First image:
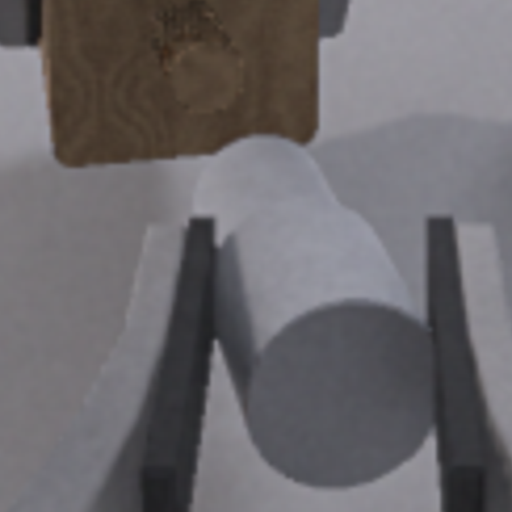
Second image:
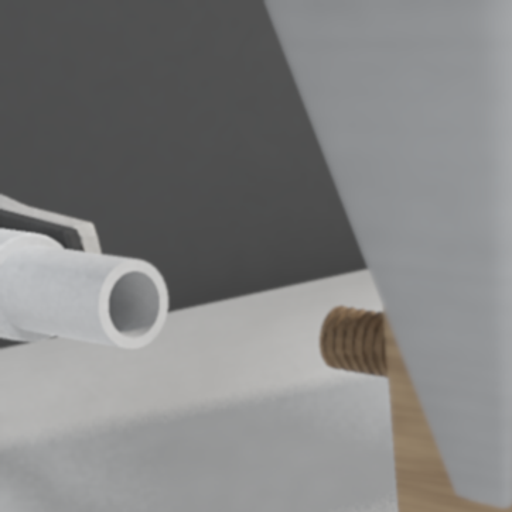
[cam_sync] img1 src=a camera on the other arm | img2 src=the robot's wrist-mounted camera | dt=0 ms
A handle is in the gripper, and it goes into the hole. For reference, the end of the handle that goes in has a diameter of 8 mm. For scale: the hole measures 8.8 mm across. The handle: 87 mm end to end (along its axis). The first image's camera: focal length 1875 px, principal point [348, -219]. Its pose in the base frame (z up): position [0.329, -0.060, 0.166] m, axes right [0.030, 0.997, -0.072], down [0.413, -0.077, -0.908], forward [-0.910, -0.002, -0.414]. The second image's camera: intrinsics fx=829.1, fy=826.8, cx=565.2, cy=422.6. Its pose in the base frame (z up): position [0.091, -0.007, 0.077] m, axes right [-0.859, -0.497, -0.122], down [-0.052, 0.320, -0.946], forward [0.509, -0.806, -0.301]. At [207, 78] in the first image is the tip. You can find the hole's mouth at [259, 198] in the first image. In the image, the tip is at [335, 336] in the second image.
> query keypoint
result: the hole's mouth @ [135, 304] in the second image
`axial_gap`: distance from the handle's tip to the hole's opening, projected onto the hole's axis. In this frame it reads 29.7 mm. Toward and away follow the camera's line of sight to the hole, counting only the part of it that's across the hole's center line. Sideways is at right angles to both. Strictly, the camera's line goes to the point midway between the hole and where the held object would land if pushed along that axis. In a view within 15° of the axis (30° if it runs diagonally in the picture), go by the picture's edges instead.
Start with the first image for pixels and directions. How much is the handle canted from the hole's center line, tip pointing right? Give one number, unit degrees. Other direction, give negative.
0

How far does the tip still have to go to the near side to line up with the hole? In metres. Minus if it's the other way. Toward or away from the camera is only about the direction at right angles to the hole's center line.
0.000
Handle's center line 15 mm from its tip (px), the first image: [186, 31]
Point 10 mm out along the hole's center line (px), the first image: [239, 154]
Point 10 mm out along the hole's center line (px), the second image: [199, 315]
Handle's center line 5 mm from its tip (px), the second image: [372, 342]
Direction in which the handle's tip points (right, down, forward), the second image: [-0.95, -0.17, 0.25]
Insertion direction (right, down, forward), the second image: [-0.95, -0.17, 0.25]
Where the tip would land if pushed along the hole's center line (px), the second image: [134, 304]
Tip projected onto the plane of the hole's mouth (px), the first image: [260, 197]
